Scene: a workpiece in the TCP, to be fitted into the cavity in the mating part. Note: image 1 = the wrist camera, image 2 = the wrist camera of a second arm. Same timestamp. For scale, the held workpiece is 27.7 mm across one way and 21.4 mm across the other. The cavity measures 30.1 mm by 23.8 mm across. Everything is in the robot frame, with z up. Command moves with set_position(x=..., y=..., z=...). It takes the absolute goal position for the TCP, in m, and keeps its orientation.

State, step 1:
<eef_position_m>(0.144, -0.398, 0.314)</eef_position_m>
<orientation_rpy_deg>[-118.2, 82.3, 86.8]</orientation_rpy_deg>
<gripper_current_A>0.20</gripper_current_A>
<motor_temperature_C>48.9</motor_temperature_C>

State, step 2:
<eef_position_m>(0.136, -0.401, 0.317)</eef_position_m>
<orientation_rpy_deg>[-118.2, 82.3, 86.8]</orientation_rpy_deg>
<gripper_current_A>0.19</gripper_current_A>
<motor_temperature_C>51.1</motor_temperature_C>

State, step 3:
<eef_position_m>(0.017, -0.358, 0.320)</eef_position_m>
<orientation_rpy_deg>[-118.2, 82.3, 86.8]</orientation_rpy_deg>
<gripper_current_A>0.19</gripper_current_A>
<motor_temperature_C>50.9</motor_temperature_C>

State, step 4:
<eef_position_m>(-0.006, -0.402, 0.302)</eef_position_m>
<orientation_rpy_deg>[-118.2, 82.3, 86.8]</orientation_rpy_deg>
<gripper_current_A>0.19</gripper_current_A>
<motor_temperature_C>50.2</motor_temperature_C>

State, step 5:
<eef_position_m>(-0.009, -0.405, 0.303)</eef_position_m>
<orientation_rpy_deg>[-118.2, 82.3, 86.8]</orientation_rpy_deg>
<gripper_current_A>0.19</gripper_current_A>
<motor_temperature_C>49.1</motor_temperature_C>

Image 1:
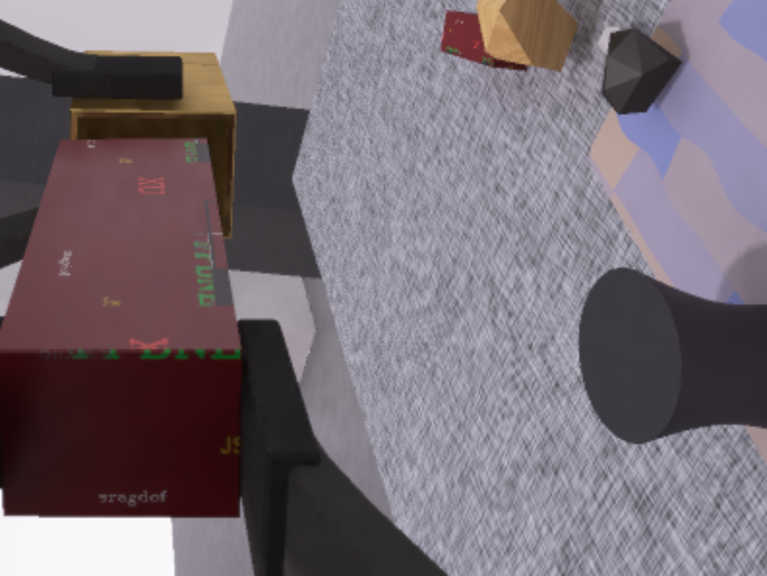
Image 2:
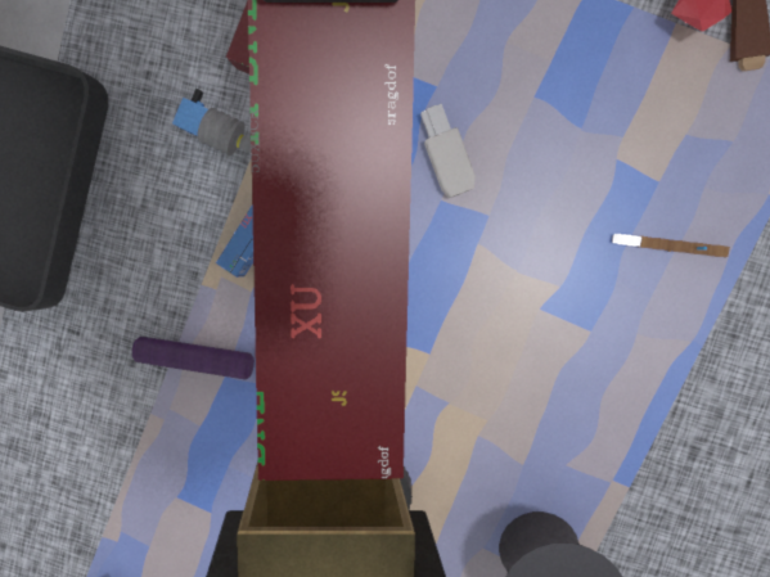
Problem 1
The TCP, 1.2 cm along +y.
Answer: set_position(x=-0.009, y=-0.393, z=0.303)
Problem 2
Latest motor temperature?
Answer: 49.1 C
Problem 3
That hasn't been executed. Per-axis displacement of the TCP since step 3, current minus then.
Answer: (-0.026, -0.047, -0.017)
